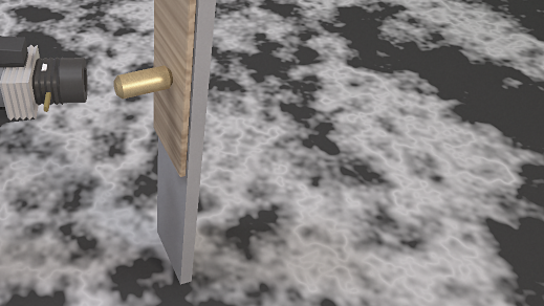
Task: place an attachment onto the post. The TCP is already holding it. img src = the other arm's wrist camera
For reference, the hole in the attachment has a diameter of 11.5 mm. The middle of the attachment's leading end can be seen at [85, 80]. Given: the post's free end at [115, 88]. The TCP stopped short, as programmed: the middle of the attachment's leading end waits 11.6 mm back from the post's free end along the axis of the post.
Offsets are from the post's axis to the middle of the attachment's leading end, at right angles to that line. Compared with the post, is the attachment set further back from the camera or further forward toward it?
Further back

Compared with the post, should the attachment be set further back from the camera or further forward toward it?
Further forward

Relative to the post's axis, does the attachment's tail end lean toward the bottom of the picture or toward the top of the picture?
Up

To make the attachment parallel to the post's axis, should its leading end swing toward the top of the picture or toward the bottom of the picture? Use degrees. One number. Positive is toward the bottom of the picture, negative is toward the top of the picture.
-10

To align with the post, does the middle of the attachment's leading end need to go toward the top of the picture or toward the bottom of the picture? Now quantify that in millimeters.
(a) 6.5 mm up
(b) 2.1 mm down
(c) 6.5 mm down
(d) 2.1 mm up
c

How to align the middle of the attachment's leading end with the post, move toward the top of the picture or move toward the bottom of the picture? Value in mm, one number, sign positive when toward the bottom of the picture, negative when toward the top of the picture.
6.5

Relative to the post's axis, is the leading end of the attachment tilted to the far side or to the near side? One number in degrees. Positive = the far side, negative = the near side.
-15

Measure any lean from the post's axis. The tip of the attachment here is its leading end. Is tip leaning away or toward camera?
toward
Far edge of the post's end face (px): [114, 88]
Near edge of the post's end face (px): [117, 87]
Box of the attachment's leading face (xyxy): [82, 57, 87, 102]
